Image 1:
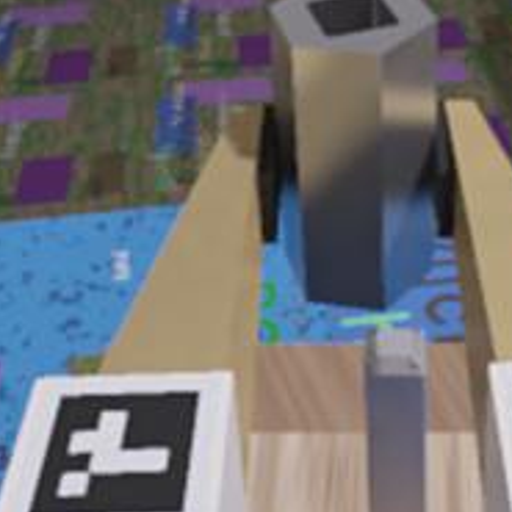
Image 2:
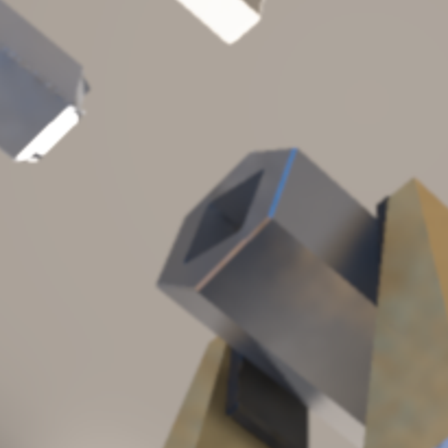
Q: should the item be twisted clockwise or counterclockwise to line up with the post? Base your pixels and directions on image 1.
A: clockwise

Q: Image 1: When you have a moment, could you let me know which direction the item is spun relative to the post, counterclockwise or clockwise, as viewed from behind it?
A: Counterclockwise

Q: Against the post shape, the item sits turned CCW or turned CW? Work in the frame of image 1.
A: CCW

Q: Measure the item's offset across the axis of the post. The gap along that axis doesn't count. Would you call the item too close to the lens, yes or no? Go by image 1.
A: Yes

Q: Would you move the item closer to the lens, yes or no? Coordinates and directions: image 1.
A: No

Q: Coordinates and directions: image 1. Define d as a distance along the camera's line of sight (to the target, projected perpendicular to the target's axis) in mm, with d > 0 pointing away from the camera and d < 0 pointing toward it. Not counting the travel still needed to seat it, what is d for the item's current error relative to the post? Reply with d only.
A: -3.3

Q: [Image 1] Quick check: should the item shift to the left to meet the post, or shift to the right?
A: It should shift to the right.

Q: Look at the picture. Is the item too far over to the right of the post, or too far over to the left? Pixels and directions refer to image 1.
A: left
